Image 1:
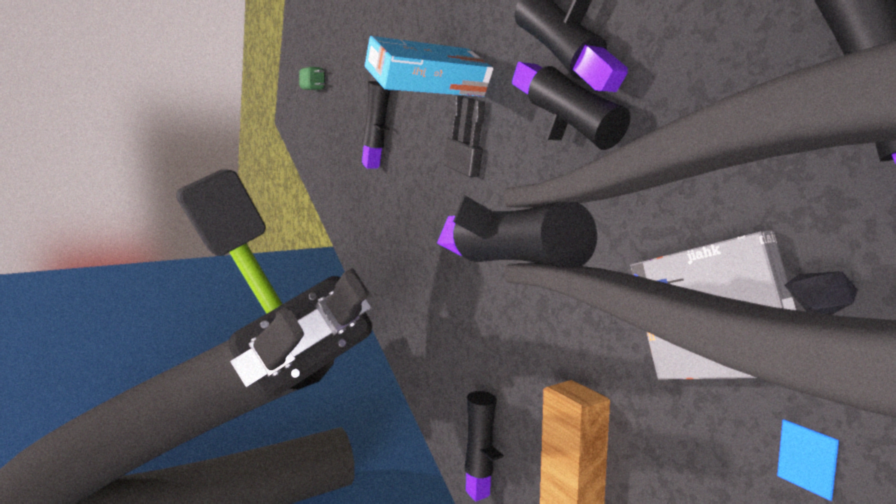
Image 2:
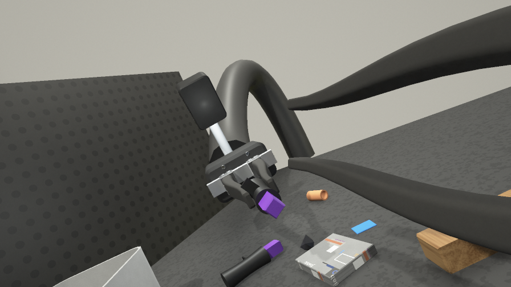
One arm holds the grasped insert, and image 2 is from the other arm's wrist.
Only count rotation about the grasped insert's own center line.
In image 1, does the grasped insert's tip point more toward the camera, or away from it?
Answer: away

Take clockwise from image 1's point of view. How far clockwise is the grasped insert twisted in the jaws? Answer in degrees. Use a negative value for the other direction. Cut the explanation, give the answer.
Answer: +26

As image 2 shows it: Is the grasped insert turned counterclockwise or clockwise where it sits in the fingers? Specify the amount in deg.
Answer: counterclockwise, 26°
